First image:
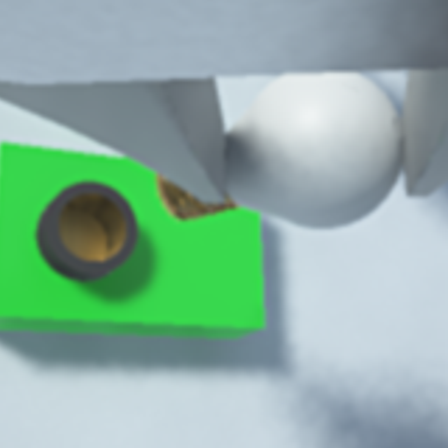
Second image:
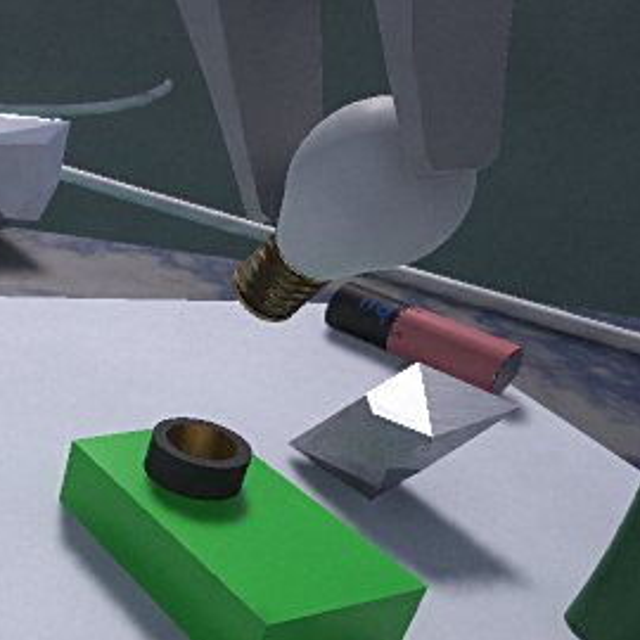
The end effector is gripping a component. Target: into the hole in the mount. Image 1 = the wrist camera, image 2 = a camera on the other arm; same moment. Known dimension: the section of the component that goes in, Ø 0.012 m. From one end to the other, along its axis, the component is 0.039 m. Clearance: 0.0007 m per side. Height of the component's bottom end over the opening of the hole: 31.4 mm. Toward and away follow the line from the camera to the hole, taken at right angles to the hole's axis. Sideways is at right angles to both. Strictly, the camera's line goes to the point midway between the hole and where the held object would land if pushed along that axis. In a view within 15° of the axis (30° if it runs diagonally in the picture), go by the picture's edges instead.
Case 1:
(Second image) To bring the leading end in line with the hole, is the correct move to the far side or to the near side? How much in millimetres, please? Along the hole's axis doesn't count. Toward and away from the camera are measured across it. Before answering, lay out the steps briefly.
The second image: leading end at (261, 294), hole at (202, 441)
The first image: leading end at (176, 186), hole at (92, 226)
Let g be the gap along the axis, d the offset away from the second image's camera, and s the offset to the right in the second image
s ≈ 2.1 mm
In the second image it looks 26.1 mm out along the axis: 0.89 g + 0.46 d = 26.1
In the first image it looks 4.0 mm across the axis (down is positive): -1.0 d + 0.02 s = 4.0
Solving: g = 31.4 mm, d = -4.0 mm
Answer: far side, 4.0 mm
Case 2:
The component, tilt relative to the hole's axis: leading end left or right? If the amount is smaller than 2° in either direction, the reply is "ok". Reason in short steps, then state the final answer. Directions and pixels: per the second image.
Leading end at (261, 294)
30 mm back along its center line: (395, 168)
If it were straight, that would be at (320, 109)
The difference has a component of 87.8 px right
At about 7.45 px/mm, that's 87.8 / 7.45 = 11.8 mm
Its rear end leans asin(11.8 / 30) = 23° that way, so its leading end points left
Answer: left
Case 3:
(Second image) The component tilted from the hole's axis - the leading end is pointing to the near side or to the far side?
far side
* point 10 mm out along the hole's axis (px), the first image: (109, 211)
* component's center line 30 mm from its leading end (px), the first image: (342, 141)
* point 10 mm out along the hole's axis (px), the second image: (216, 394)
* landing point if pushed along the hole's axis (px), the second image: (210, 454)
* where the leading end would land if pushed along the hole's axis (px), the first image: (114, 235)
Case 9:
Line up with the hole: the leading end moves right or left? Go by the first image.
left
